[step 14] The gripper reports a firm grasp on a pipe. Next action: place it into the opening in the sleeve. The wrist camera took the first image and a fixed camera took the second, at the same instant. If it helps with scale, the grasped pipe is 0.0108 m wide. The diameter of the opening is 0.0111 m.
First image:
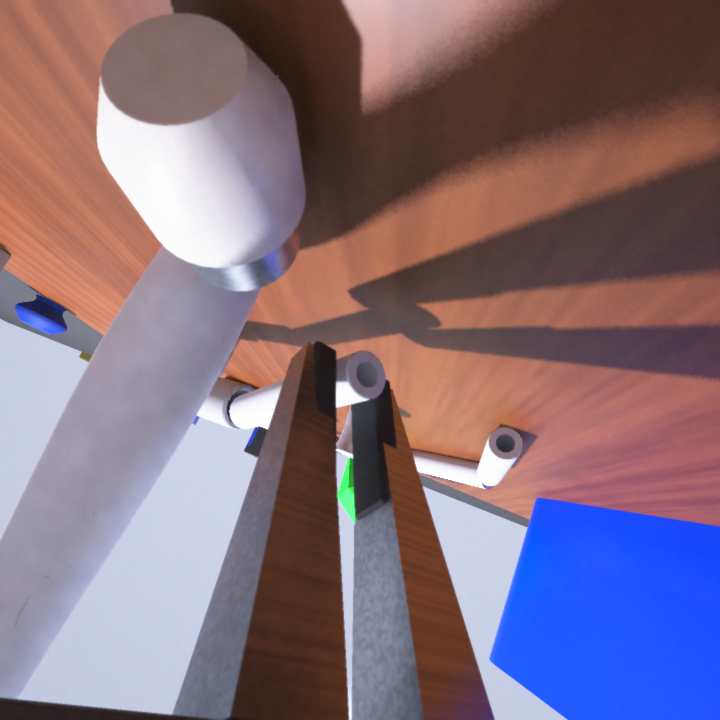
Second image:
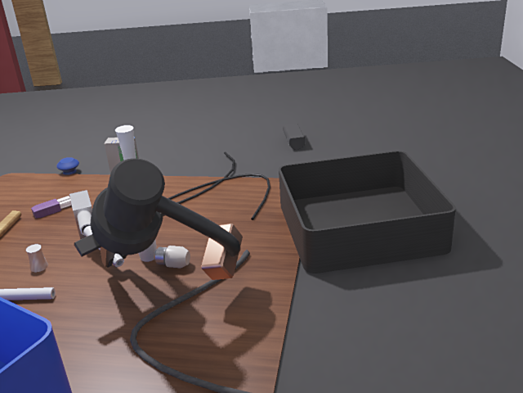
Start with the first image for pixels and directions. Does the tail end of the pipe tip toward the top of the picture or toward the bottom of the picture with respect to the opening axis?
Up
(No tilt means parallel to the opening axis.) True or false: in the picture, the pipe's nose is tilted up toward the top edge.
False
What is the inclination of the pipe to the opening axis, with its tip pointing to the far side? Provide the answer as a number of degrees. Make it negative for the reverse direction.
+19.0
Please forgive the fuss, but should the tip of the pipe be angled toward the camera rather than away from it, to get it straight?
Yes
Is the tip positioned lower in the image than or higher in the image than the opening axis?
Lower
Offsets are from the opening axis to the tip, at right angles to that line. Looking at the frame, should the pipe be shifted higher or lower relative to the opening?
Higher
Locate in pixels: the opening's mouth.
(242, 407)
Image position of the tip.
(246, 411)
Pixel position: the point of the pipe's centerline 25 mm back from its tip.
(283, 400)
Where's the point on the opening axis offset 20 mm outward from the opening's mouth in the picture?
(284, 420)
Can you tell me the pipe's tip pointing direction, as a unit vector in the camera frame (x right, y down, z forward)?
[-0.60, 0.21, 0.77]
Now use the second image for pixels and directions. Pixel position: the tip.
(88, 230)
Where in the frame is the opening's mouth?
(87, 229)
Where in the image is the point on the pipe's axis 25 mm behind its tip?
(100, 242)
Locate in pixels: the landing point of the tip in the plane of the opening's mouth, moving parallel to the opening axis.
(87, 228)
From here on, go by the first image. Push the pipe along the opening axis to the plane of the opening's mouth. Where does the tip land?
(239, 409)
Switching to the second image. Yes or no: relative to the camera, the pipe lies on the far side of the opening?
No
